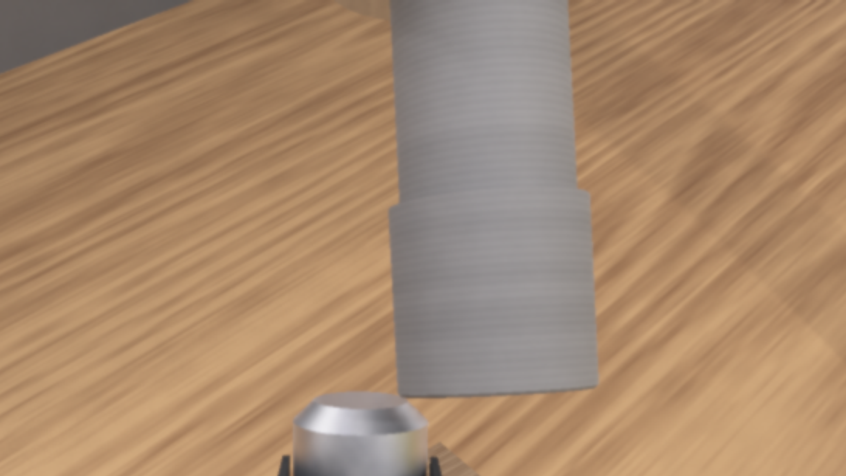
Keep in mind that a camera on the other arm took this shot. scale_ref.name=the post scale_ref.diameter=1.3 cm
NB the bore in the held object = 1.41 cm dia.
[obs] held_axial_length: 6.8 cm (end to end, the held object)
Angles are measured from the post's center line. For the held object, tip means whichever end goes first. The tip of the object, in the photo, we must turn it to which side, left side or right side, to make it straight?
left
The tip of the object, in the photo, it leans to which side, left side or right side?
right
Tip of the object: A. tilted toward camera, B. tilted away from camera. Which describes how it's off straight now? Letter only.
A
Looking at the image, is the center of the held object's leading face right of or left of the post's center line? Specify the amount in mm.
Right, 12.4 mm
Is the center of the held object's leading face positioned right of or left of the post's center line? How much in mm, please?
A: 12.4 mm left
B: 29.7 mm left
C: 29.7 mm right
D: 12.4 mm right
D
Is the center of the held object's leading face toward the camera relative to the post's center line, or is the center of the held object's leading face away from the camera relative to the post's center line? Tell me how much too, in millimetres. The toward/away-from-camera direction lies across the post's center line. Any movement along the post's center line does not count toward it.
Toward, 7.4 mm
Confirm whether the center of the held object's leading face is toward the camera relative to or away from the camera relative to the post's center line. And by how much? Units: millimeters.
Toward, 7.4 mm
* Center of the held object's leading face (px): (496, 392)
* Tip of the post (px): (360, 400)
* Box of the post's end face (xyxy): [313, 391, 407, 409]
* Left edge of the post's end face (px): (314, 399)
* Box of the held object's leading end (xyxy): [398, 386, 598, 398]
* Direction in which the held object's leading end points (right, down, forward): [0.05, 1.00, 0.03]
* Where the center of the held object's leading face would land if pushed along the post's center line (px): (495, 418)
